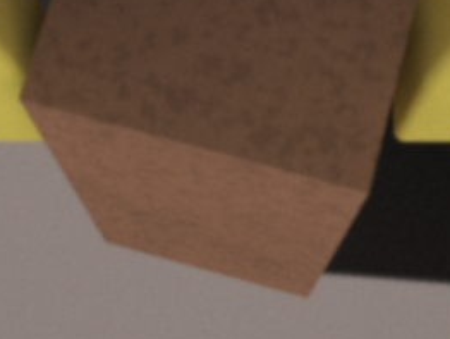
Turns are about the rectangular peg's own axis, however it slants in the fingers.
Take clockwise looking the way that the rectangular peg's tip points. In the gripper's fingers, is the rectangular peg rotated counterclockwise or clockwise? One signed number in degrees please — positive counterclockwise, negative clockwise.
-16

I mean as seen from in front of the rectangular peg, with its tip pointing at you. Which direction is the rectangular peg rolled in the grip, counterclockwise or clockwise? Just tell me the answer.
Counterclockwise

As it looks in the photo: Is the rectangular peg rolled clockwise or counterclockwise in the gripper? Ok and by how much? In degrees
Clockwise, 16°

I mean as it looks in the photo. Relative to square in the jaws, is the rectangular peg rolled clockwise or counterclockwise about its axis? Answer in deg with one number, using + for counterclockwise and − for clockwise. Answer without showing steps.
-16
